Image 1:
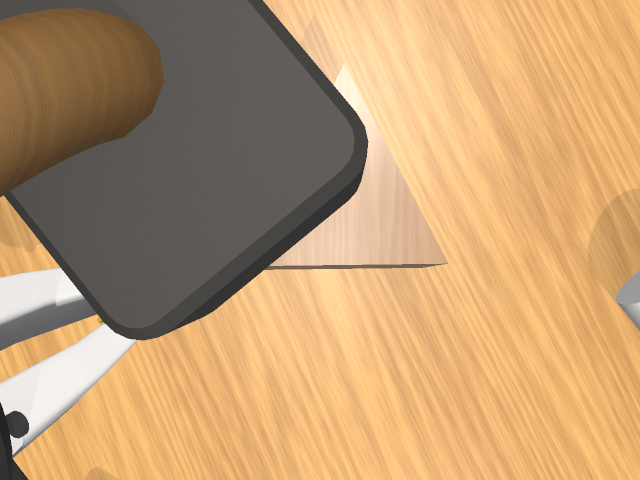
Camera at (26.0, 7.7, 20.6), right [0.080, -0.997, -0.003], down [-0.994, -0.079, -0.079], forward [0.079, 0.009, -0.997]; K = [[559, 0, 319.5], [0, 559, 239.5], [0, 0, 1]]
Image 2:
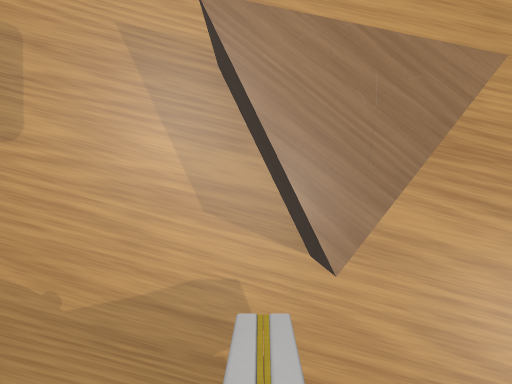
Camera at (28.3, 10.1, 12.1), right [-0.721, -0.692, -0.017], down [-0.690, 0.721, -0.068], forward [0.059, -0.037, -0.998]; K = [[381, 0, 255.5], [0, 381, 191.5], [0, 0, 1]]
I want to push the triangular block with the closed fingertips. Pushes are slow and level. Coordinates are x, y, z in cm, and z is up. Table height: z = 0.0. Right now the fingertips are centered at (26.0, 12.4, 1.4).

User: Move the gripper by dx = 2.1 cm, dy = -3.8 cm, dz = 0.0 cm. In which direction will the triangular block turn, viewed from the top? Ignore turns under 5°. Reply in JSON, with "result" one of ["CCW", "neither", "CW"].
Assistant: {"result": "CCW"}

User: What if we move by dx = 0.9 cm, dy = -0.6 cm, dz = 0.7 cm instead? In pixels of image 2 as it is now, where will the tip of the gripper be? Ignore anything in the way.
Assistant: (253, 303)
